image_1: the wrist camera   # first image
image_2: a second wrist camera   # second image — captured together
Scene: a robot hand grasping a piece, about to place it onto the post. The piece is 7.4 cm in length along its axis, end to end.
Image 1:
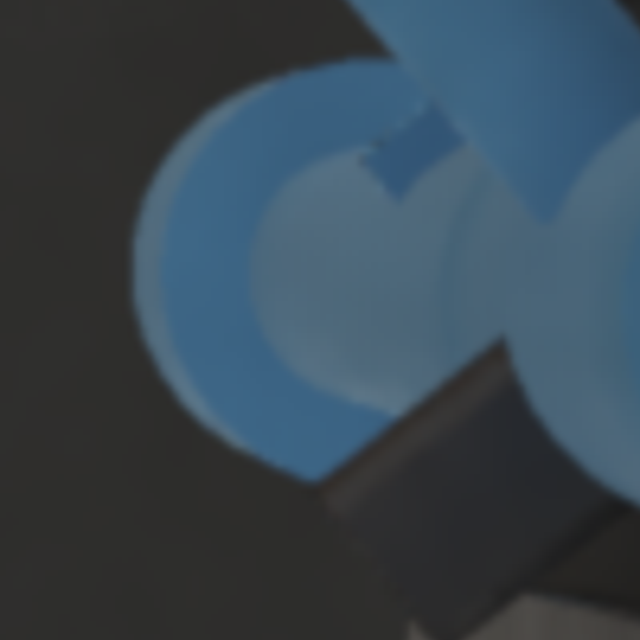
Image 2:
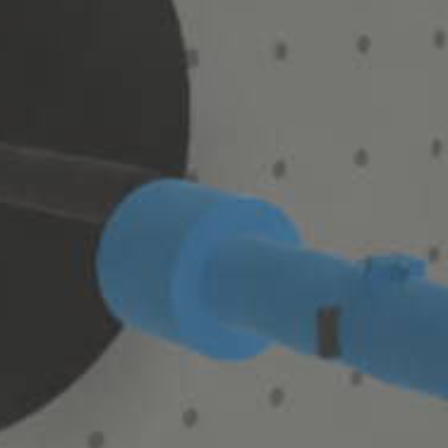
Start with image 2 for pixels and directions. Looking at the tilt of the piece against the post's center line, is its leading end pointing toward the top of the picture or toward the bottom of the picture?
up
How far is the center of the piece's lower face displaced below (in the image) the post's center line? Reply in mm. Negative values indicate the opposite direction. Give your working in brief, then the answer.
Leading end at (161, 255), post at (145, 200)
Gap along the axis ≈ 3.8 mm
Pushed straight on, it lands at (132, 249)
Its miss has a component of 50.2 px toward the bottom of the picture
Scale that way ≈ 11.54 px/mm
Offset = 50.2 / 11.54 = 4.4 mm
Answer: +4.4
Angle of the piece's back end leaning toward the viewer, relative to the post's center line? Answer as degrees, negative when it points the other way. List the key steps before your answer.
If it were straight, the piece would be seen about 42° from end-on
It's seen about 37° from end-on
Its back end leans 42 - 37 = 5° toward the viewer, so its leading end points away from the viewer
Answer: +5
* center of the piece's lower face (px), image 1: (336, 272)
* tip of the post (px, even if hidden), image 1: (366, 388)
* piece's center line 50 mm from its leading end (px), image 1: (606, 295)
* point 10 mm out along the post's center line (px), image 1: (383, 421)
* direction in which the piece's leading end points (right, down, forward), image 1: [0.12, 0.09, 0.99]
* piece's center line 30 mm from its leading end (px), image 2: (406, 331)
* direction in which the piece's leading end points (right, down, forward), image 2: [-0.53, -0.15, 0.84]
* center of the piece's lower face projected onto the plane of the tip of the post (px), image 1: (331, 263)
